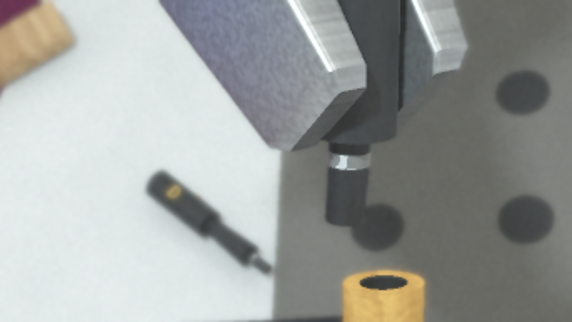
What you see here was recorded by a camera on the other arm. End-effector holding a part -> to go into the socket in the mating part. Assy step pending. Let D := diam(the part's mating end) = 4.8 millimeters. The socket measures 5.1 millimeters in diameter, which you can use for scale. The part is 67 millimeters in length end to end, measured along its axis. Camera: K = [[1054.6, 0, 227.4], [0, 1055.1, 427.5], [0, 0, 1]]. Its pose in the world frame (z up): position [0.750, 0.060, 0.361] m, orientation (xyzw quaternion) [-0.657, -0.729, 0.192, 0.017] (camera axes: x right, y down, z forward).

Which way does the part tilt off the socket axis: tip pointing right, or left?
left
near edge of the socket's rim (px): [383, 289]
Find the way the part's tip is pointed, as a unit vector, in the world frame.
[0.68, -0.08, -0.73]
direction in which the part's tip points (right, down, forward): [-0.01, 0.86, 0.50]
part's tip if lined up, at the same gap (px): [383, 232]
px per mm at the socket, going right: 8.8
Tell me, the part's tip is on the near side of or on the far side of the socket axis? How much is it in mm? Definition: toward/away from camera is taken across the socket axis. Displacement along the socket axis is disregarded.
far side, 5.7 mm
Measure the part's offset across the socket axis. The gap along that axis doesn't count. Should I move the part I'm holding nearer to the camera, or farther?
I should move it nearer.
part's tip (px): [344, 220]
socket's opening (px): [383, 282]
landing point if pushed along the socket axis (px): [345, 268]
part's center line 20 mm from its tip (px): [356, 43]
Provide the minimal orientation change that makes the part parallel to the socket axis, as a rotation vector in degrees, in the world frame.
[3, -4, 4]
